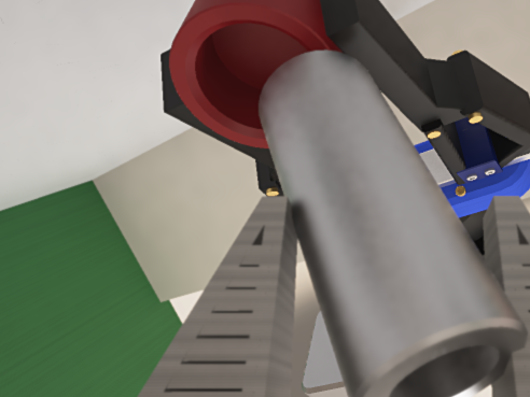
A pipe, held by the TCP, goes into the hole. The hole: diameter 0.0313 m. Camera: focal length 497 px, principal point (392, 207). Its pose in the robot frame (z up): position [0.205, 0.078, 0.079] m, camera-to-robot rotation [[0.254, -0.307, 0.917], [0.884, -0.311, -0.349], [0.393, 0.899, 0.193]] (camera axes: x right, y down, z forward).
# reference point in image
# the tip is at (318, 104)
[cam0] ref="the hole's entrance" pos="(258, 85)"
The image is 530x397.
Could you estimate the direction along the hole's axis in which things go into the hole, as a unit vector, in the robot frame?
[0.84, 0.00, -0.55]
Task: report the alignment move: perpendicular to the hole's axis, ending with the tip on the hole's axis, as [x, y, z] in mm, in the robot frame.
[-4.3, -13.4, -6.7]
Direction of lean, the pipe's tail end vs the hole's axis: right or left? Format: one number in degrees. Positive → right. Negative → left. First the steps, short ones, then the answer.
Tip at (318, 104)
50 mm back along its center line: (391, 263)
If it were straight, that would be at (291, 280)
The difference has a component of 91.7 px right
At about 5.62 px/mm, that's 91.7 / 5.62 = 16.3 mm
Its tail end leans asin(16.3 / 50) = 19° that way, so its tip points left
Final answer: 19
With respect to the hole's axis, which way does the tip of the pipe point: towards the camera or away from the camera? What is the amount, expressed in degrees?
Away, 8°
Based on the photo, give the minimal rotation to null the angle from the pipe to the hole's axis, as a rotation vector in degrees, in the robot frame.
[10, -9, 15]
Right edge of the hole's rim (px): (319, 102)
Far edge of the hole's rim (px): (250, 131)
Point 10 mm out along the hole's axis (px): (251, 110)
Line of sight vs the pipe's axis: 37°
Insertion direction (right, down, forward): [0.00, -0.75, 0.66]
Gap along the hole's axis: 6.8 mm
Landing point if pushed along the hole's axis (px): (321, 88)
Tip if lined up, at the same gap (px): (253, 102)
